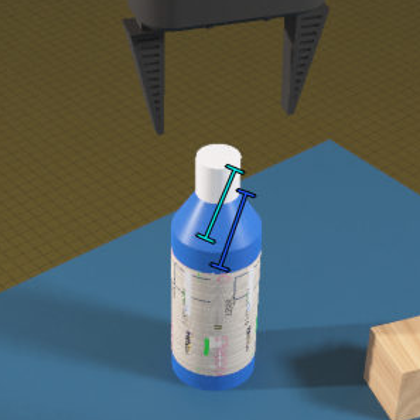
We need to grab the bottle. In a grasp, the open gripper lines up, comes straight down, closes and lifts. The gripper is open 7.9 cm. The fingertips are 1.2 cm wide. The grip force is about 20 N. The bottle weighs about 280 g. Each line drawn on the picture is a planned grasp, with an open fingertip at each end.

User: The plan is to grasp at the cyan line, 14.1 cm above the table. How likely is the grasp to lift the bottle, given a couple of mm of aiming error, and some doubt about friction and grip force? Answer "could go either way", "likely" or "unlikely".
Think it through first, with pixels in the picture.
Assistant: Open fingertips: (205, 238) and (234, 169)
Way in: clear.
The fingers overlap it by 3.6 cm from their tips.
Width at the pads: 3.7 cm
Once gripped, the pads press on it about 30° from head-on.
Weight: about 280 g
Center of mass: (215, 284), 0.2 cm horizontally from the middle of where it's gripped
The pads can hold that.
Answer: likely
